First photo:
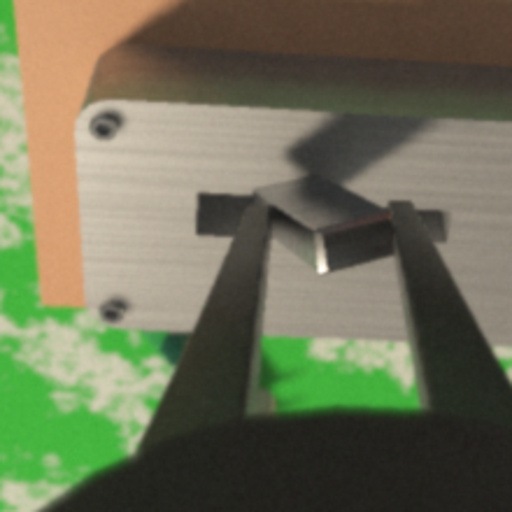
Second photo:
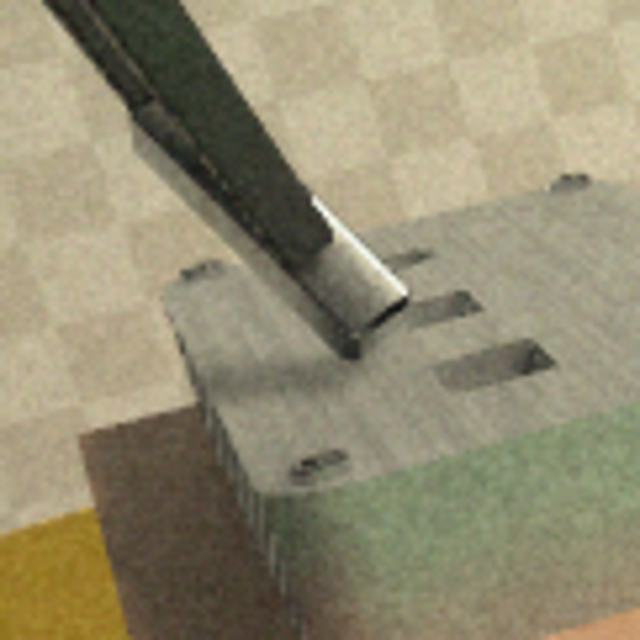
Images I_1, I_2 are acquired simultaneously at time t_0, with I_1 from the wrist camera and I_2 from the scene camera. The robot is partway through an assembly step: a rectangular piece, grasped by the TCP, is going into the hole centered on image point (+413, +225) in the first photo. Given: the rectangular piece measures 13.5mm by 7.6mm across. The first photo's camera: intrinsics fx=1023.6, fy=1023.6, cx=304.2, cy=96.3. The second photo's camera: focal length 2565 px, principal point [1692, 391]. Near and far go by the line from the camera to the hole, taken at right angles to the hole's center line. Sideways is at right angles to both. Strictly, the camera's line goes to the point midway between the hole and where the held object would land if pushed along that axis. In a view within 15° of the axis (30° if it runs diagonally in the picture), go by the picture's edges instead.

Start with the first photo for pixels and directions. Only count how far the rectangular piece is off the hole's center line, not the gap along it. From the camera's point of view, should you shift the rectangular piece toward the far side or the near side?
The far side

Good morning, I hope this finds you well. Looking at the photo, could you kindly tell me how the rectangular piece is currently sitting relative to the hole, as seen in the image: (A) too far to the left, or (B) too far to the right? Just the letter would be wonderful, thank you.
A

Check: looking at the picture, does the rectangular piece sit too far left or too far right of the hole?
Too far left

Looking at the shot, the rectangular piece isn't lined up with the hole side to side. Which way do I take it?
Right

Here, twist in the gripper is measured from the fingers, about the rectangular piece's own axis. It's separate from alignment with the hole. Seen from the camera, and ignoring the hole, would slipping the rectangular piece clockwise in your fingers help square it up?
Yes

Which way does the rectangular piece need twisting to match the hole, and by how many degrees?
Clockwise, 7°

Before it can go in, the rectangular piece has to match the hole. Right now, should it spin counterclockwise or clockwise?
clockwise

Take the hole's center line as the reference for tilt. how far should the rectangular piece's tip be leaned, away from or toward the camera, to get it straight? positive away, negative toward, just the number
-23°

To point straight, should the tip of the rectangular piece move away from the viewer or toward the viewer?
toward

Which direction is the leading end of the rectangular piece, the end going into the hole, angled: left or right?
left

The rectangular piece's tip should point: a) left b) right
b
